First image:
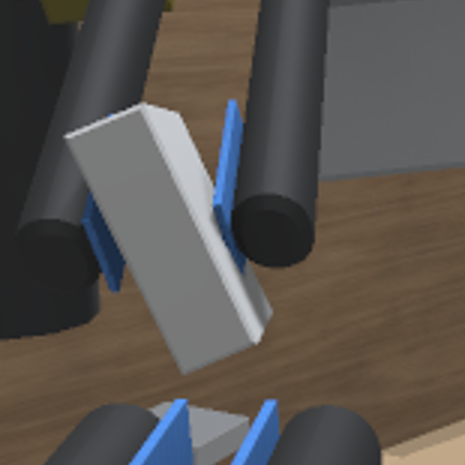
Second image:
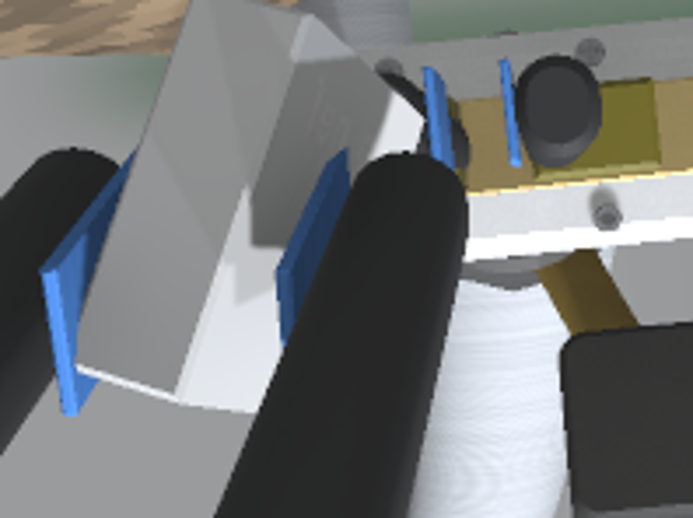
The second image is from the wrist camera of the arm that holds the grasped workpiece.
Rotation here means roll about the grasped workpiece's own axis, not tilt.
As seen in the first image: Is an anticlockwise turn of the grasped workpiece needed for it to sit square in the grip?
no
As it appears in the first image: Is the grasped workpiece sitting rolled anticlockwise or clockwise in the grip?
anticlockwise
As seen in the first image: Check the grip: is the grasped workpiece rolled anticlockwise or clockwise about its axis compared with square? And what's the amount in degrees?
anticlockwise, 16°
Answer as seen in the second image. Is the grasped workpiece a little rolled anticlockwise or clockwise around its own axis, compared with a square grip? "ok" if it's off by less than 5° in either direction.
clockwise
